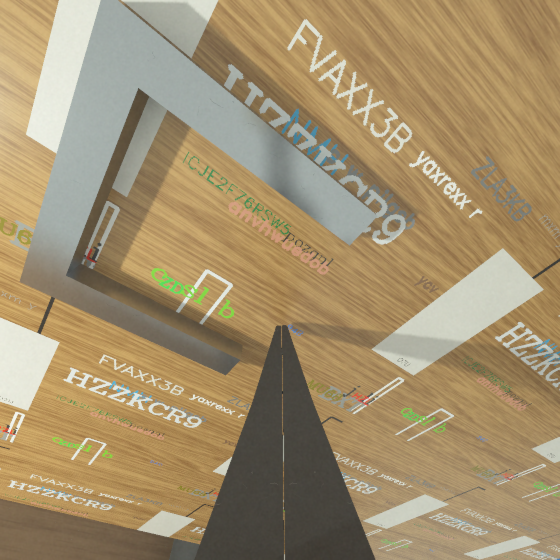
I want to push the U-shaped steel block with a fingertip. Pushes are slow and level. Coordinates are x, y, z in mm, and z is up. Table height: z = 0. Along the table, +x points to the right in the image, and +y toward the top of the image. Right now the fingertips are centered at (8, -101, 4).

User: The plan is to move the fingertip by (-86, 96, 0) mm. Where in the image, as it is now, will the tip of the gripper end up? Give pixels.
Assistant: (30, 116)

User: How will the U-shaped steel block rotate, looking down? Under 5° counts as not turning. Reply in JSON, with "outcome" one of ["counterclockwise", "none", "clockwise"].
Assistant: {"outcome": "none"}

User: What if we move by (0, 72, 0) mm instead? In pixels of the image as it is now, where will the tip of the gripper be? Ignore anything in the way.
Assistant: (282, 186)
